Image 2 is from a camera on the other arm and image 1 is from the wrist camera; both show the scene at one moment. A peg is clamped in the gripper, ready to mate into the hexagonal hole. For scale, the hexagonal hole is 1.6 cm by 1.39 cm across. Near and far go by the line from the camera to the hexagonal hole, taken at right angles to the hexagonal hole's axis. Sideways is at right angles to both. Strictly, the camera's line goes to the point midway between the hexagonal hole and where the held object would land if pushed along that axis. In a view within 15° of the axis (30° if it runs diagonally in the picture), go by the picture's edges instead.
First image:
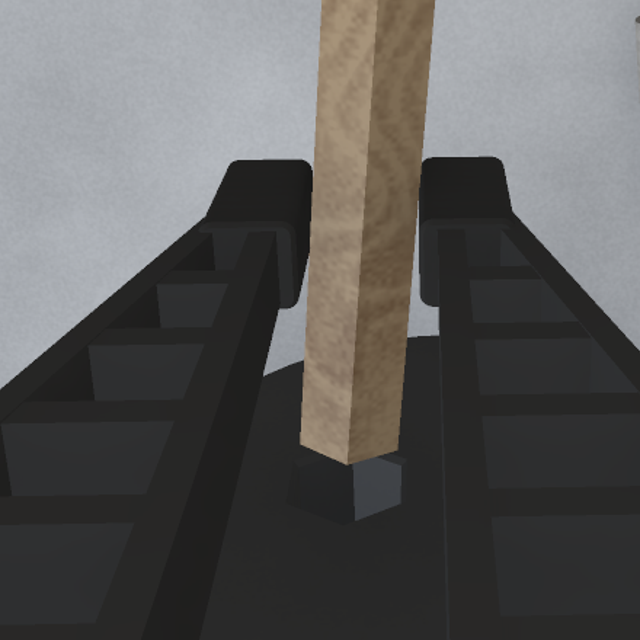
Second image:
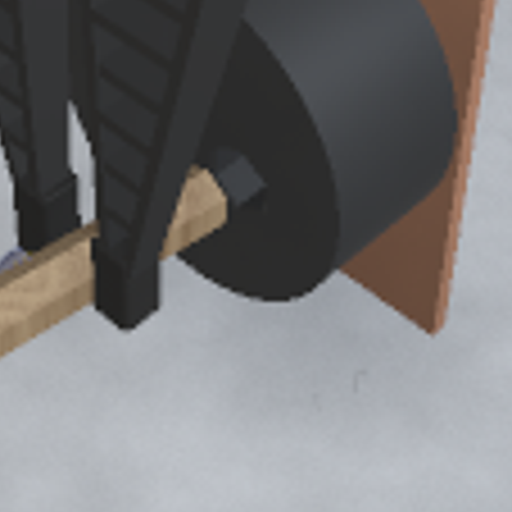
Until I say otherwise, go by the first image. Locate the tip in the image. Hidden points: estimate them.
(350, 430)

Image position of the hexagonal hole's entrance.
(348, 480)

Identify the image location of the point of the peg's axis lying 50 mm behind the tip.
(375, 53)

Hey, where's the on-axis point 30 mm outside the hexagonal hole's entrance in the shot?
(339, 273)

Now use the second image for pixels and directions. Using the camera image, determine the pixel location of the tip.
(206, 194)

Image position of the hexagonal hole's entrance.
(237, 180)

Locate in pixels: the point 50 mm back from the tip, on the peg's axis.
(9, 309)

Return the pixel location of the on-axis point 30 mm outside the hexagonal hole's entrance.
(135, 255)

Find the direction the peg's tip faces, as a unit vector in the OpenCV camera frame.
[0.78, -0.38, 0.49]

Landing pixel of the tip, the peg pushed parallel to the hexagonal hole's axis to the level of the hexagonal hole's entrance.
(235, 173)

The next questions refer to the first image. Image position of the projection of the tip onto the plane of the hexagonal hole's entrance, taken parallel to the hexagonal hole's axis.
(353, 487)

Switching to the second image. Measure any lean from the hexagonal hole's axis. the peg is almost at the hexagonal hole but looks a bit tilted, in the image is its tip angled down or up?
its tip is angled down.

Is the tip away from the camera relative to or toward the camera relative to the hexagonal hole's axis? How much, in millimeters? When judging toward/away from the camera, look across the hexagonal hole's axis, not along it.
toward, 0.8 mm

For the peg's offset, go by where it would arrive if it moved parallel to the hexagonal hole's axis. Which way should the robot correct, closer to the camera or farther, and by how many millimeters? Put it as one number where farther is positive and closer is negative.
+0.8 mm

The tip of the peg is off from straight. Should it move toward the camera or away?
away

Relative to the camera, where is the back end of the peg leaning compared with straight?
Away from the camera

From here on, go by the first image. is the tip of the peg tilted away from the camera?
yes

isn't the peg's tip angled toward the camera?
no
